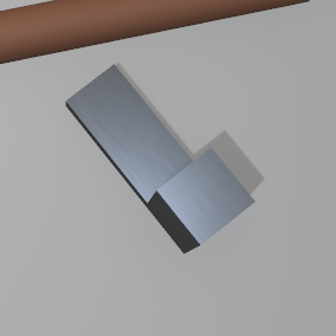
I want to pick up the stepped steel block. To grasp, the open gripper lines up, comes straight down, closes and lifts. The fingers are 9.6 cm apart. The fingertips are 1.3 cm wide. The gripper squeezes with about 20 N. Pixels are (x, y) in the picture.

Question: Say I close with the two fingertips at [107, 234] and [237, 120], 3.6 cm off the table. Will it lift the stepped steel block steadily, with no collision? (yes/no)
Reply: yes
